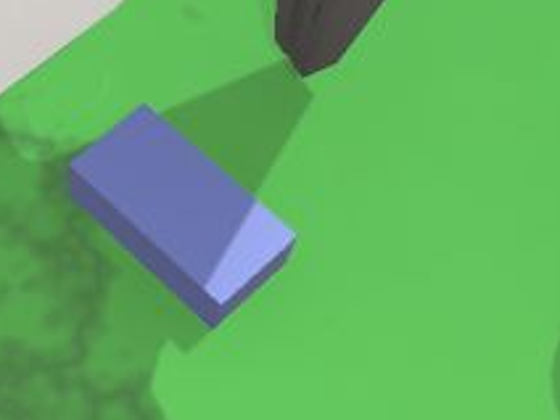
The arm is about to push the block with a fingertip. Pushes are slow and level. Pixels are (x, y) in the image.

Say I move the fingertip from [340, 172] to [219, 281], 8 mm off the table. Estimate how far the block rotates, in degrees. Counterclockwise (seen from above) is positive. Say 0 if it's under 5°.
-42
